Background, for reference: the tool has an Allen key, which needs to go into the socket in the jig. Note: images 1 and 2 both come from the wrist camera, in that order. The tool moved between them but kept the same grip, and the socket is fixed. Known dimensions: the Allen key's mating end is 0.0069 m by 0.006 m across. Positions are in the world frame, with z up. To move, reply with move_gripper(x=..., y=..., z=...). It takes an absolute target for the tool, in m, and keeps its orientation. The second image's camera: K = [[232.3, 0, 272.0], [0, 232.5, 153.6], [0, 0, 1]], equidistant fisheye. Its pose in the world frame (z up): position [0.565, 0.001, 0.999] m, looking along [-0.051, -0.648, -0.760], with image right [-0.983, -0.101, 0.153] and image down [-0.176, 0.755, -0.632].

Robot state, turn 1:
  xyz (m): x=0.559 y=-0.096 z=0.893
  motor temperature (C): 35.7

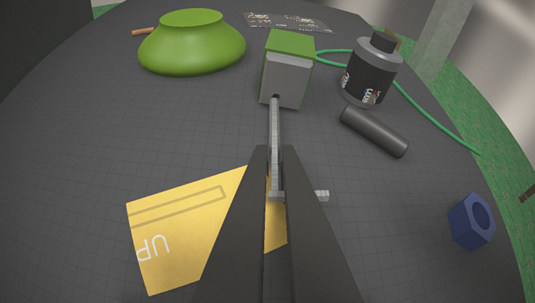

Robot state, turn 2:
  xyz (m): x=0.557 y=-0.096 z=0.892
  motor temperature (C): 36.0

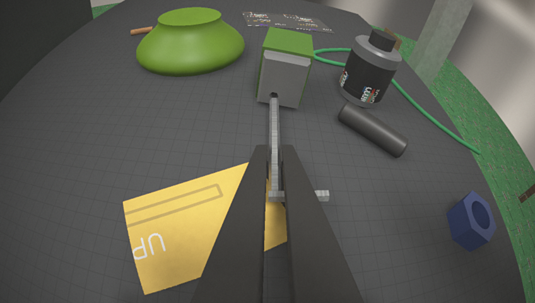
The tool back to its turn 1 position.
move_gripper(x=0.559, y=-0.096, z=0.893)
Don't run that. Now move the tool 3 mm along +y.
move_gripper(x=0.557, y=-0.093, z=0.892)
